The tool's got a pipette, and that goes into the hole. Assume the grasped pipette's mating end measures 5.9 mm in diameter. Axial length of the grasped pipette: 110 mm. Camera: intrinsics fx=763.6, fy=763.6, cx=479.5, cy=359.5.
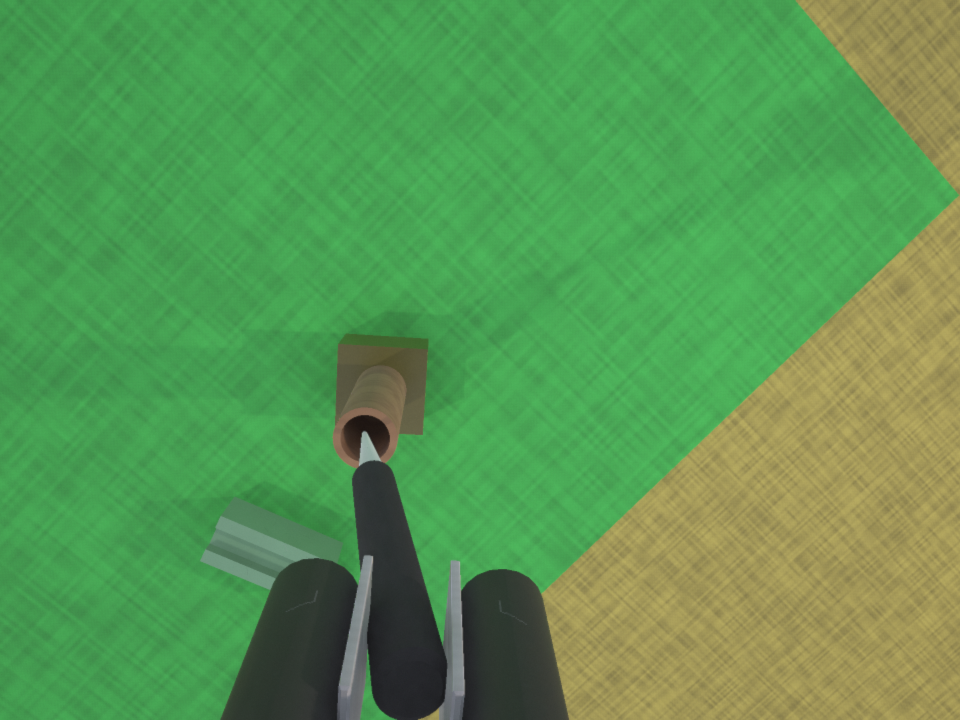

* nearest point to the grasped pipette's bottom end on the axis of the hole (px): (364, 441)
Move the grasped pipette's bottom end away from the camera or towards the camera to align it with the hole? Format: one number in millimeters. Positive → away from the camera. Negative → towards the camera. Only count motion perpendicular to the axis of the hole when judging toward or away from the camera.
2
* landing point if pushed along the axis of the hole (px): (365, 431)
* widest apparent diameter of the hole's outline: 50 px
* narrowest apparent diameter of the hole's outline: 47 px
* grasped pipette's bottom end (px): (364, 433)
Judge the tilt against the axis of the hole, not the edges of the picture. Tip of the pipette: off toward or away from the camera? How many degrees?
Away, 5.1°
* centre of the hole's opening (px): (365, 438)
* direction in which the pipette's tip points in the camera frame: [-0.19, -0.14, 0.97]
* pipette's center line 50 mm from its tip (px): (377, 500)
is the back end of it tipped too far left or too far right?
right
